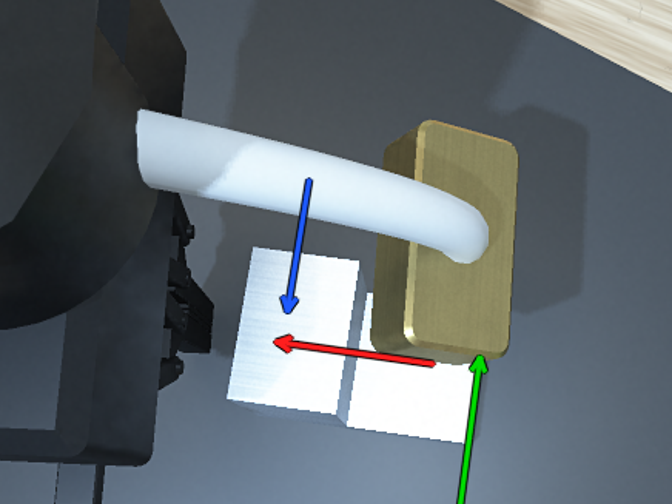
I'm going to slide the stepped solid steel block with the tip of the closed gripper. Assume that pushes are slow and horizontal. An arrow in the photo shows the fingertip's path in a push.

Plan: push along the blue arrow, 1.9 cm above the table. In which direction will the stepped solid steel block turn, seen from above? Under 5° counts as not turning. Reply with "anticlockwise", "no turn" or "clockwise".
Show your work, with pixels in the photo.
The push goes from (309, 180) to (287, 310).
In the photo, it goes mostly down.
The center of mass is at (329, 349).
The push's line passes left of the center of mass.
Pushing down, left of the center of mass, turns it counterclockwise.
Answer: anticlockwise
